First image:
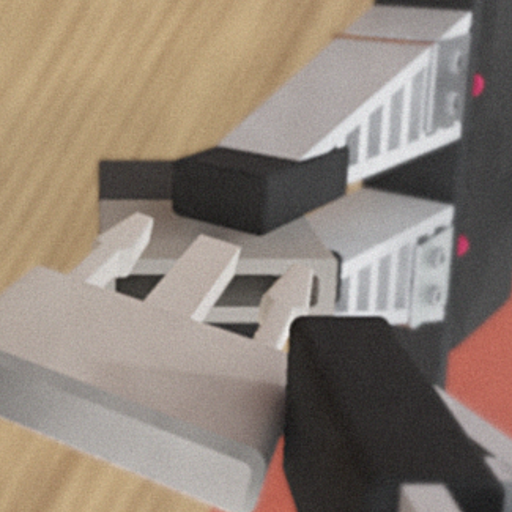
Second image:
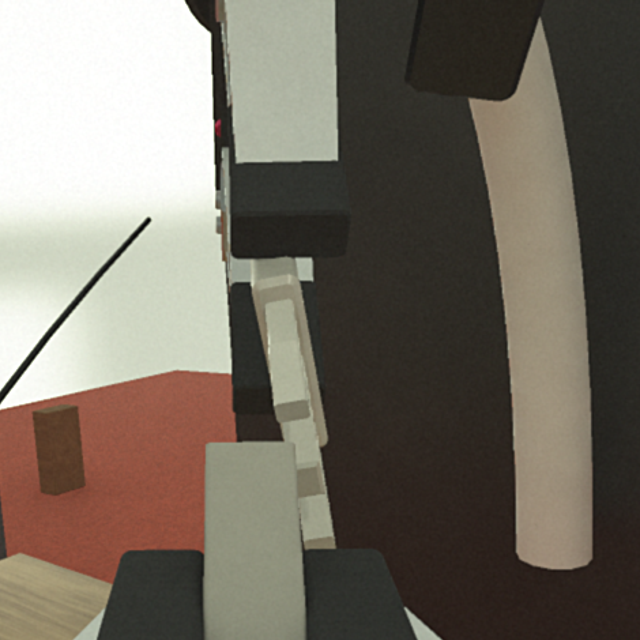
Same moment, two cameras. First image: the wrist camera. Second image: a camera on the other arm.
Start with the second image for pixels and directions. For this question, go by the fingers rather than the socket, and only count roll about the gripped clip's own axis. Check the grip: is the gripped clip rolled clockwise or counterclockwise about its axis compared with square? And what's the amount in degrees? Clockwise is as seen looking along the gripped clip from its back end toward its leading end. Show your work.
Across its leading end, its midline runs from [290, 484] to [322, 479]
Square in the fingers, that would run from [290, 482] to [322, 482]
So it's rolled about 11° clockwise
=> Clockwise, 11 degrees
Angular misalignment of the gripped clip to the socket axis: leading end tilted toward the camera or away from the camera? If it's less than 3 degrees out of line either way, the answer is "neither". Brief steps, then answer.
Leading end at [306, 482]
30 mm back along its center line: [290, 360]
If it were straight, that would be at [294, 303]
The difference has a component of 46.1 px away from the camera
At about 4.2 px/mm, that's 46.1 / 4.2 = 11.0 mm
Its back end leans asin(11.0 / 30) = 22° that way, so its leading end points toward the camera
=> Toward
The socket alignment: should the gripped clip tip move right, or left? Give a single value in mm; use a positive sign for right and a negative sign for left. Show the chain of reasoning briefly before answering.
Leading end at [306, 482], socket at [248, 514]
Gap along the axis ≈ 4.7 mm
Pushed straight in, it lands at [309, 516]
Its miss has a component of 60.2 px right
Scale that way ≈ 8.21 px/mm
Offset = 60.2 / 8.21 = 7.3 mm
=> -7.3
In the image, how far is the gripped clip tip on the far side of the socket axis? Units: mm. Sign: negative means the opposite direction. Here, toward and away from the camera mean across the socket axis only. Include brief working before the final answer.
The second image: leading end at [306, 482], socket at [248, 514]
The first image: leading end at [218, 253], socket at [216, 290]
Let g be the gap along the axis, d the offset away from the second image's camera, and s the offset to the right in the second image
s ≈ 7.3 mm
In the second image it looks 3.9 mm out along the axis: 0.89 g - 0.45 d + 0.02 s = 3.9
In the first image it looks 1.7 mm across the axis (right is positive): -0.93 d + 0.36 s = 1.7
Solving: g = 4.7 mm, d = 1.0 mm
=> 1.0
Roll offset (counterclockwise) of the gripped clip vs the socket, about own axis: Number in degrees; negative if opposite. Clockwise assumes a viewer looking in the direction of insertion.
-11
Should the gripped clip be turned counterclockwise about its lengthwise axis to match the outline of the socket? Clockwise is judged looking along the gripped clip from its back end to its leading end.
Yes
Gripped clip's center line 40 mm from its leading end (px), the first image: [113, 391]
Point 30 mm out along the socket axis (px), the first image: [250, 398]
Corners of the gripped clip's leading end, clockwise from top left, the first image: [134, 211], [313, 268], [306, 296], [129, 238]
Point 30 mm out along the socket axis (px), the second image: [244, 325]
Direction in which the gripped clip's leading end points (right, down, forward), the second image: [-0.02, 0.54, -0.84]
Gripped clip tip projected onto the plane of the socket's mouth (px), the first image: [213, 241]
